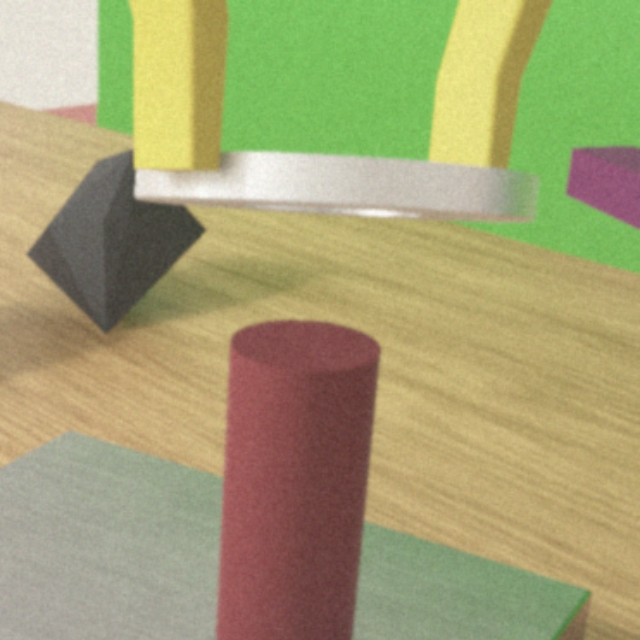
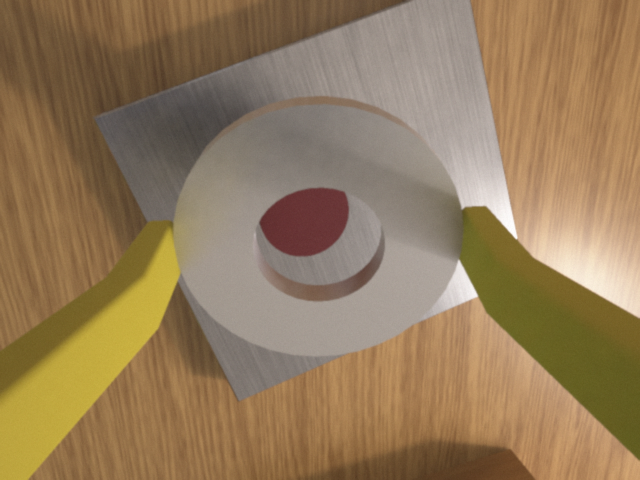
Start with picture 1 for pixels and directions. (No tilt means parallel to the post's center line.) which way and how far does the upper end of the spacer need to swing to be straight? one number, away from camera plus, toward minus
-16°

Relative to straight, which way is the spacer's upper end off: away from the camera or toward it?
Its upper end is off away from the camera.

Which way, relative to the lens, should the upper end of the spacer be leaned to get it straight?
Toward the lens

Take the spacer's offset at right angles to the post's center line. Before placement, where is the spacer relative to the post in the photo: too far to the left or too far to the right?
It's too far to the right.

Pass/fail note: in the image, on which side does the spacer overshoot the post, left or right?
Right

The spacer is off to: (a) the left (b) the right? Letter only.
b
